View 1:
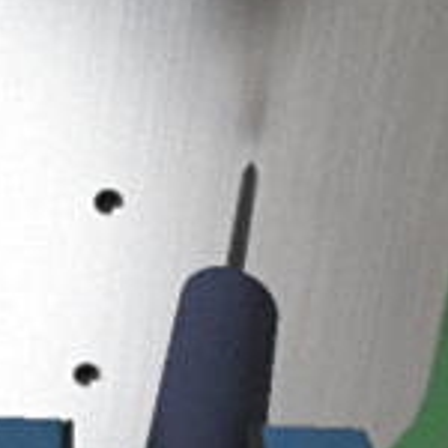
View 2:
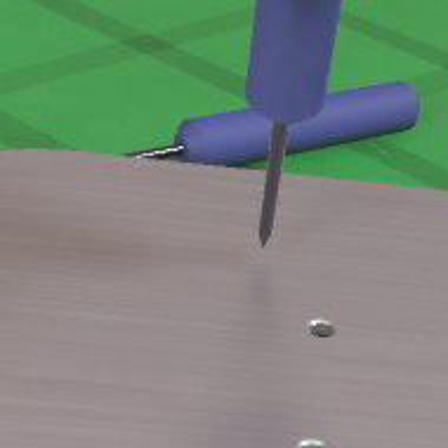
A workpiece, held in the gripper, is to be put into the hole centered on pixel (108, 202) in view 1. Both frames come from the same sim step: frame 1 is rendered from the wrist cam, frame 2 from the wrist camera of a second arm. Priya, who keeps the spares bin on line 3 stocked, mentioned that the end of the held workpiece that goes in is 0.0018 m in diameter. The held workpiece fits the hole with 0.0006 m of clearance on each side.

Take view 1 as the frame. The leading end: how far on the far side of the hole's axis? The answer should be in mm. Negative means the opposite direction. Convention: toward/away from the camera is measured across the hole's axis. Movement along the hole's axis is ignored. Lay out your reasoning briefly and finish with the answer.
View 1: leading end at [252, 161], hole at [108, 202]
View 2: leading end at [262, 247], hole at [322, 328]
Let g be the gap along the axis, d the offset away from view 1's camera, and s the offset to the right in view 1
s ≈ 16.2 mm
In view 1 it looks -3.5 mm out along the axis: 0.56 g + 0.82 d - 0.09 s = -3.5
In view 2 it looks 9.1 mm out along the axis: 0.84 g + 0.16 d + 0.51 s = 9.1
Solving: g = 1.7 mm, d = -3.6 mm
Answer: -3.6
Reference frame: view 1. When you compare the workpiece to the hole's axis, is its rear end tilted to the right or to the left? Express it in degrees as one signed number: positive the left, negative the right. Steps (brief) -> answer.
Leading end at [252, 161]
30 mm back along its center line: [218, 368]
If it were straight, that would be at [313, 369]
The difference has a component of 93.1 px to the left
At about 12.35 px/mm, that's 93.1 / 12.35 = 7.5 mm
Its rear end leans asin(7.5 / 30) = 14° that way, so its leading end points to the right
Answer: 14
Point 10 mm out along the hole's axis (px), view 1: [112, 260]
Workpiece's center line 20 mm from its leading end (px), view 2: [281, 117]
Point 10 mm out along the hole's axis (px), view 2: [330, 251]
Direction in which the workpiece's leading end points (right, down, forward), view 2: [-0.21, 0.68, 0.70]
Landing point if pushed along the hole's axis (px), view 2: [262, 258]
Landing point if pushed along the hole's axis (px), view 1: [250, 153]
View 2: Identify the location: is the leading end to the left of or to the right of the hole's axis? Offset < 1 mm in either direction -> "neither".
Left
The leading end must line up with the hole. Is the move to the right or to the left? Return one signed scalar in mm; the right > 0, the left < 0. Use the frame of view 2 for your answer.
7.7
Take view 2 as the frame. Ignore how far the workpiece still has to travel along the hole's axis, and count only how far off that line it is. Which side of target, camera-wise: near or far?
Far.
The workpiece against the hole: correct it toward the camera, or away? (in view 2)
toward the camera
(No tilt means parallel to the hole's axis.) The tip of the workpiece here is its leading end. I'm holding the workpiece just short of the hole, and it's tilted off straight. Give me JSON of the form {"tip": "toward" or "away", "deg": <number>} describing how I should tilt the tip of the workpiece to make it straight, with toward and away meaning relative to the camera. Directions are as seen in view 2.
{"tip": "toward", "deg": 14}
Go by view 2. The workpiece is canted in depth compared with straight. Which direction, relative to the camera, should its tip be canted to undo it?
Toward the camera
